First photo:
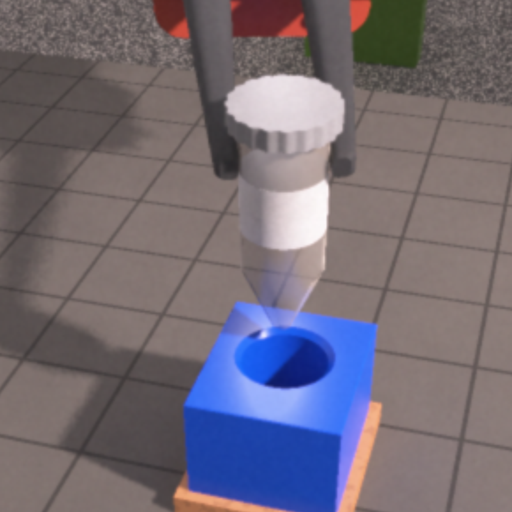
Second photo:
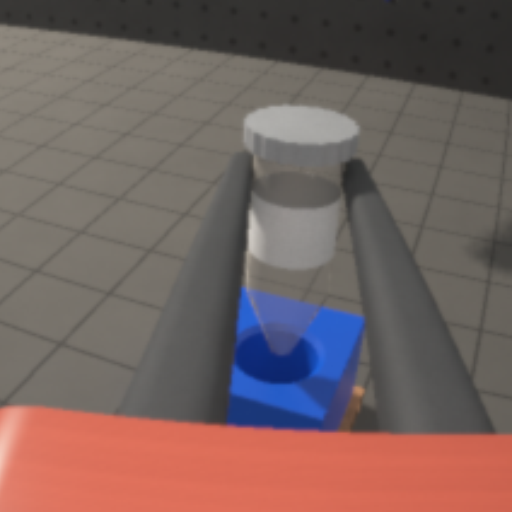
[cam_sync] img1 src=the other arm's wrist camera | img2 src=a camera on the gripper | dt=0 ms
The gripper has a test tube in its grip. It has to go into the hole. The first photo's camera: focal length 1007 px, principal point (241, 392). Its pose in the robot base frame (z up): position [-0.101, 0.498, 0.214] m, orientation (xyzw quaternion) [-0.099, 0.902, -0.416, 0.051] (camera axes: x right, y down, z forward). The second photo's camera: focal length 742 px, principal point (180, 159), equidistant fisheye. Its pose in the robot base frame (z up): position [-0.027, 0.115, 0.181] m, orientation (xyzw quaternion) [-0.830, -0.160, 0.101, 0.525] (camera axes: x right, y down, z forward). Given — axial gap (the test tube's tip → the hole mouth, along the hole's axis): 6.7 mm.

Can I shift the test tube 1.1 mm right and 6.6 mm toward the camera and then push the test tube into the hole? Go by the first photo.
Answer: No. Tilt the test tube's tail end 3° away from the camera, pivoting on its tip. Then make that move, and push it straight in.
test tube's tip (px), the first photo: (281, 322)
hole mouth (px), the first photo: (284, 356)
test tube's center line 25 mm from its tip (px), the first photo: (282, 249)
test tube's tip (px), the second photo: (281, 349)
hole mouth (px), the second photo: (277, 351)
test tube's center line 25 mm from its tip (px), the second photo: (289, 273)
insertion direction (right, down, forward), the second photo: [0.00, 0.90, 0.43]
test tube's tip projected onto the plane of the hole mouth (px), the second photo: (279, 366)
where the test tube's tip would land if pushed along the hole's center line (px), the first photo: (281, 341)
